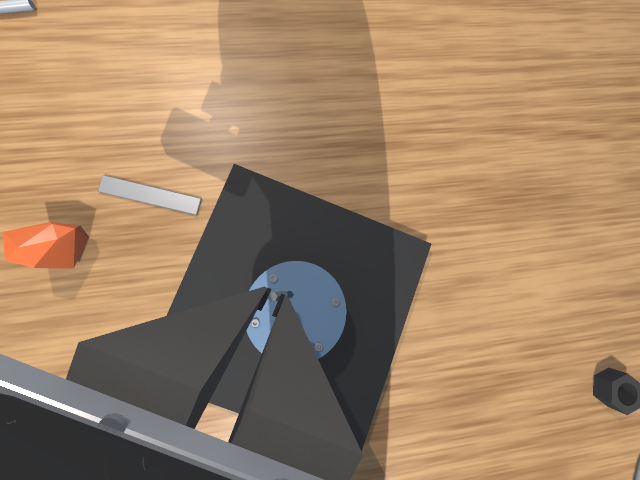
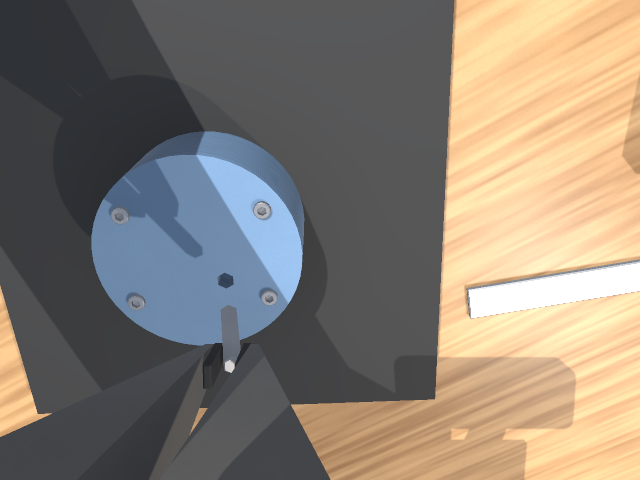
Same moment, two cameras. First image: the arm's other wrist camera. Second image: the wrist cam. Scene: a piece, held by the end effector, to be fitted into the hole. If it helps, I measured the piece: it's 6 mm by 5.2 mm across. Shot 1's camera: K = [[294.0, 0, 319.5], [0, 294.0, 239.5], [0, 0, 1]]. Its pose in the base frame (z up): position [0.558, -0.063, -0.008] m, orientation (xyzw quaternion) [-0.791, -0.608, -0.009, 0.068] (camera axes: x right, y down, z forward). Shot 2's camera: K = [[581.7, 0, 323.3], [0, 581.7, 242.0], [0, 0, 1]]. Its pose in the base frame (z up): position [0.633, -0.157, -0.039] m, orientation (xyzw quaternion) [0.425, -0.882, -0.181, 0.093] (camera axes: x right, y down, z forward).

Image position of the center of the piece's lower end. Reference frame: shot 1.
[283, 294]
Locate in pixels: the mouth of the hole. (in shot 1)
[289, 294]
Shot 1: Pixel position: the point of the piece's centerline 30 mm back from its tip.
[273, 296]
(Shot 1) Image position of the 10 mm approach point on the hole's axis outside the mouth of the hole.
[289, 296]
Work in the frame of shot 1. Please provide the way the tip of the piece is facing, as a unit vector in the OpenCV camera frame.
[0.07, 0.15, 0.99]
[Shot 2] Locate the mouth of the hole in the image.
[225, 280]
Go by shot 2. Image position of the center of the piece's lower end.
[228, 312]
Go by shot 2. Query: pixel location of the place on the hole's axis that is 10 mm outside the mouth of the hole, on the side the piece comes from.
[221, 293]
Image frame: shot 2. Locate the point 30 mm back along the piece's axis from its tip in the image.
[232, 362]
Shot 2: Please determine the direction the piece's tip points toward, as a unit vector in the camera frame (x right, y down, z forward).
[-0.19, -0.37, 0.91]
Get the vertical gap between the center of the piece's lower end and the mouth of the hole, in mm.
22.4 mm
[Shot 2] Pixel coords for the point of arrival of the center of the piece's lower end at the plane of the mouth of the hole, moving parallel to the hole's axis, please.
[237, 281]
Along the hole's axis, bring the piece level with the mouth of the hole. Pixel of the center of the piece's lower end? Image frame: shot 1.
[284, 292]
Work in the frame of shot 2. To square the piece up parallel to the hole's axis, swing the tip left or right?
Right
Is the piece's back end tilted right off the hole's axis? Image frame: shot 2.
Yes
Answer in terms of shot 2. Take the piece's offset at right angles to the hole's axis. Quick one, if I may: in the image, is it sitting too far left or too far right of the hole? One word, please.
right
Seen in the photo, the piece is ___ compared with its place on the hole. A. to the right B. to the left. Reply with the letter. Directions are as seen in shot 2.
A
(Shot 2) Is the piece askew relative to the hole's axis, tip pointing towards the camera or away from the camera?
Away
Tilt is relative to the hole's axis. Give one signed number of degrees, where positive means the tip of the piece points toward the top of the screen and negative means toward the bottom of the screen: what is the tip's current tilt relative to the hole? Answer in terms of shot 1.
-3
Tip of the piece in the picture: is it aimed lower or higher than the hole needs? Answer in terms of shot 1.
lower
